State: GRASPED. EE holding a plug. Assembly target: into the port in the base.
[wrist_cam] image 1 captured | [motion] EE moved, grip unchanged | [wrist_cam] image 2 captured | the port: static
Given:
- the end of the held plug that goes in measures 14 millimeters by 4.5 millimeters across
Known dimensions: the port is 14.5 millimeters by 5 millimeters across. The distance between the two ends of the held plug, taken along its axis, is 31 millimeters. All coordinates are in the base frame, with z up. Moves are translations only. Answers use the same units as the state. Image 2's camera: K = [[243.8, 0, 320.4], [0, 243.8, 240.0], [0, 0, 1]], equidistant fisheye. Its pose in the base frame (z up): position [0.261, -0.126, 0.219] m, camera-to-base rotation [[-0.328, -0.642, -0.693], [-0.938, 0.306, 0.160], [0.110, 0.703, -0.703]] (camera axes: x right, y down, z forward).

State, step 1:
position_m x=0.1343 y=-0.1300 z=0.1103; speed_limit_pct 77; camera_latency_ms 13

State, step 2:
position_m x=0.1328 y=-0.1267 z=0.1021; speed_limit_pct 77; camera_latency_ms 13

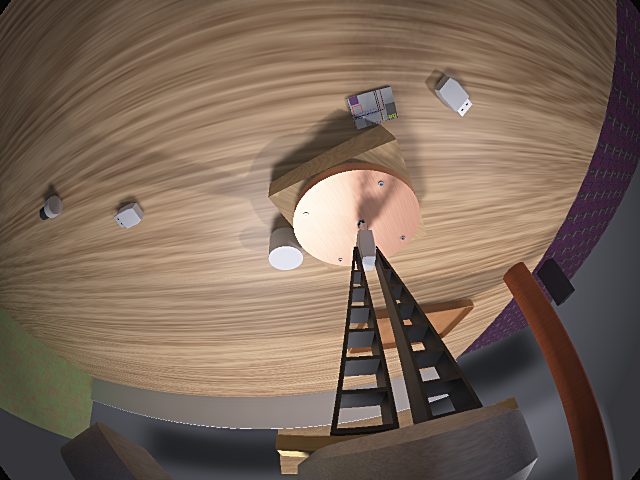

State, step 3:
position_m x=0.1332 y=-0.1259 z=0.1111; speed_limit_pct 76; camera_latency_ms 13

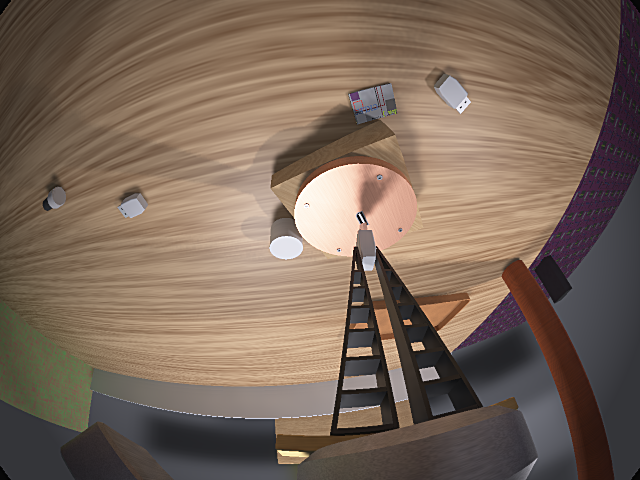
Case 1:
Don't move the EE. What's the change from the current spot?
x=0.0000 y=0.0000 z=0.0000
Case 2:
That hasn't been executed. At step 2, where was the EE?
x=0.1328 y=-0.1267 z=0.1021
